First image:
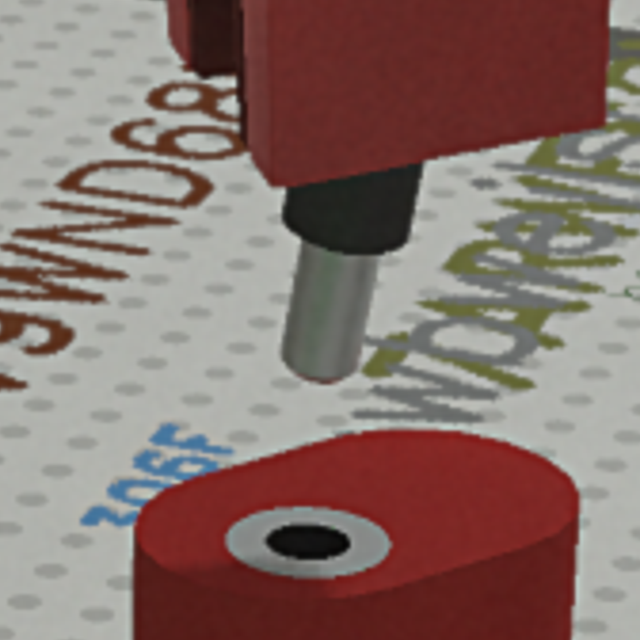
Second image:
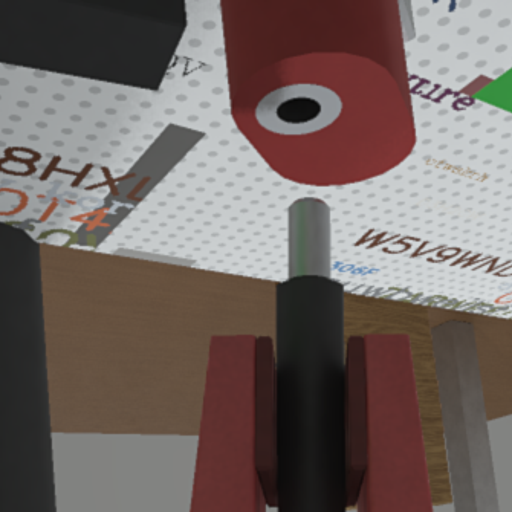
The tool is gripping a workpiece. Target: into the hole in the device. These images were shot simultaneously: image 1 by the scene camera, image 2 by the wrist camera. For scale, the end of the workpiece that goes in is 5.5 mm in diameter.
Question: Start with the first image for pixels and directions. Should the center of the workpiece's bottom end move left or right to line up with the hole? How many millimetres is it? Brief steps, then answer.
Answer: Leading end at [316, 370], hole at [308, 542]
Gap along the axis ≈ 12.9 mm
Pushed straight in, it lands at [310, 542]
Its miss has a component of 2.2 px right
Scale that way ≈ 14.53 px/mm
Offset = 2.2 / 14.53 = 0.2 mm
Final answer: left, 0.2 mm
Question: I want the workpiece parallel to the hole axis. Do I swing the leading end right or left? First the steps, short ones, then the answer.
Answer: Leading end at [316, 370]
10 mm back along its center line: [342, 239]
If it were straight, that would be at [321, 234]
The difference has a component of 20.9 px right
At about 14.94 px/mm, that's 20.9 / 14.94 = 1.4 mm
Its back end leans asin(1.4 / 10) = 8° that way, so its leading end points left
Final answer: right
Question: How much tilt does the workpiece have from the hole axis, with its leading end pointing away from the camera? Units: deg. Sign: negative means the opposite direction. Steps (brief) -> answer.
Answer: Leading end at [316, 370]
10 mm back along its center line: [342, 239]
If it were straight, that would be at [321, 234]
The difference has a component of 2.9 px closer to the camera
At about 5.54 px/mm, that's 2.9 / 5.54 = 0.5 mm
Its back end leans asin(0.5 / 10) = 3° that way, so its leading end points farther from the camera
Final answer: 3
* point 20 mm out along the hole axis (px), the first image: [318, 273]
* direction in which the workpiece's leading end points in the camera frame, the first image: [-0.15, 0.87, 0.46]
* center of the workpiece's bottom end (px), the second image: [309, 202]
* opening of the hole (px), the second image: [298, 110]
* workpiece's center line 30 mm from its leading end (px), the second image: [310, 434]
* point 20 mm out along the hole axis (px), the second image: [314, 254]
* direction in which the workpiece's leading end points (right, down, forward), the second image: [-0.01, -1.00, 0.03]
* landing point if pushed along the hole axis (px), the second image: [298, 111]
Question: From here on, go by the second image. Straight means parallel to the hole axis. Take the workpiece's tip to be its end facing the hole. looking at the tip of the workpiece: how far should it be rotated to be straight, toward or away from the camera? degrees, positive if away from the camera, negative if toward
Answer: +6°
